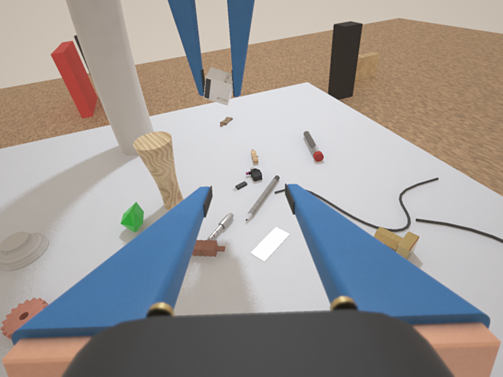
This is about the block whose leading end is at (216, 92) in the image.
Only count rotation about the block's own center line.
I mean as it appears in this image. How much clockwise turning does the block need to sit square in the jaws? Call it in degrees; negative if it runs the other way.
-20.9
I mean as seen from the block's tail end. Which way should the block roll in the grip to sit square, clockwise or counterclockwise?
Clockwise
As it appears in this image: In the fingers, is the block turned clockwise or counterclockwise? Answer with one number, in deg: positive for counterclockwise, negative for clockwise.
-20.9
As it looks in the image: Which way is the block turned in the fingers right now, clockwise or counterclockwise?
Clockwise
